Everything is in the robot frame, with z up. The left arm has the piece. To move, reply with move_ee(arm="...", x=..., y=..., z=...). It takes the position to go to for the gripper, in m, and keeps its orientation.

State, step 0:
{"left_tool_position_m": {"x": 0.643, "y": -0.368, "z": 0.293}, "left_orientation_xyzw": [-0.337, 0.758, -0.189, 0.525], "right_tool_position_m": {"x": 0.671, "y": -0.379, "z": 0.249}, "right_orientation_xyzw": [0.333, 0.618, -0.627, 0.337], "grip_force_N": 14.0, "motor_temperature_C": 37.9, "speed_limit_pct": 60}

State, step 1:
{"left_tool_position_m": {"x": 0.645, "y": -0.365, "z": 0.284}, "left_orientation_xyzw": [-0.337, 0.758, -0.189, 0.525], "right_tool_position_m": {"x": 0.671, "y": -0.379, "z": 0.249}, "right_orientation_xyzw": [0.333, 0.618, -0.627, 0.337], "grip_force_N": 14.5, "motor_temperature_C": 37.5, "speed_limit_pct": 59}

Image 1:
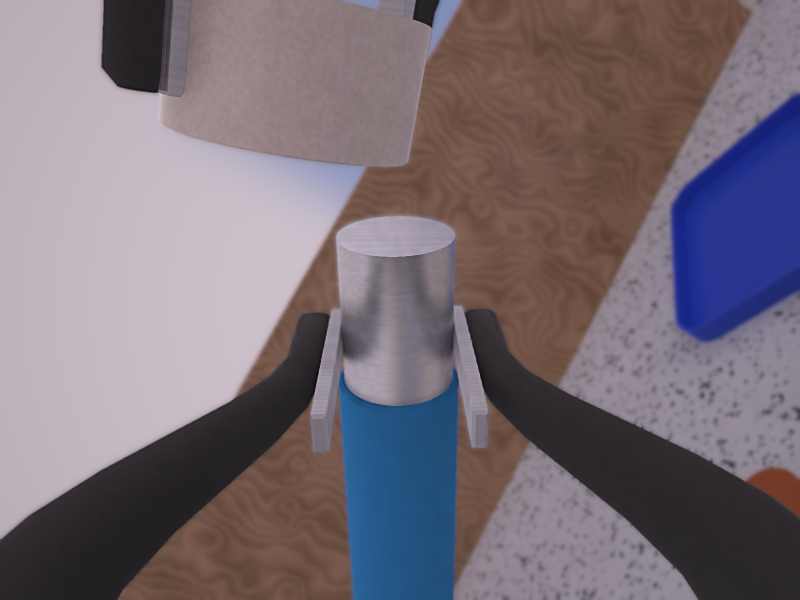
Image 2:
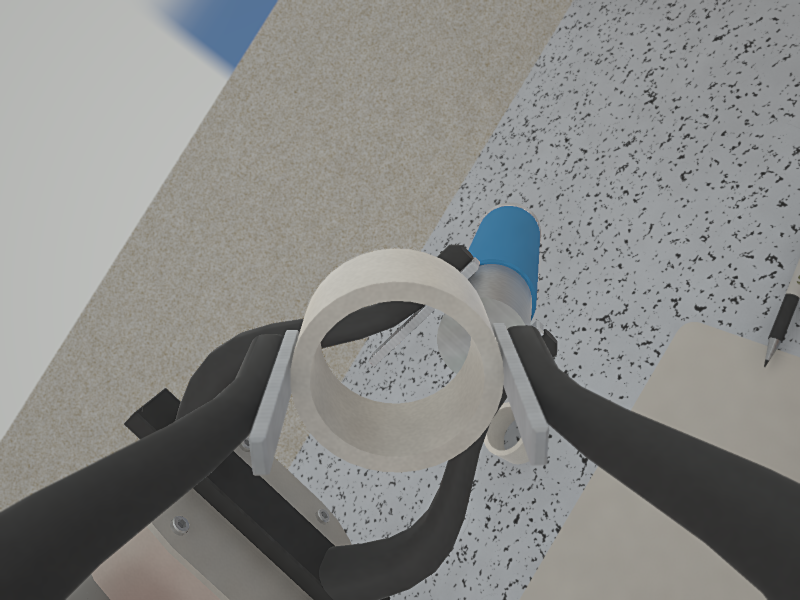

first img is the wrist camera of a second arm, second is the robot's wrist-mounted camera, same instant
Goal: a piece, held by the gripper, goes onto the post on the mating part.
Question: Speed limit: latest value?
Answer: 59%
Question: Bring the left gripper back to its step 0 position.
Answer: move_ee(arm="left", x=0.643, y=-0.368, z=0.293)
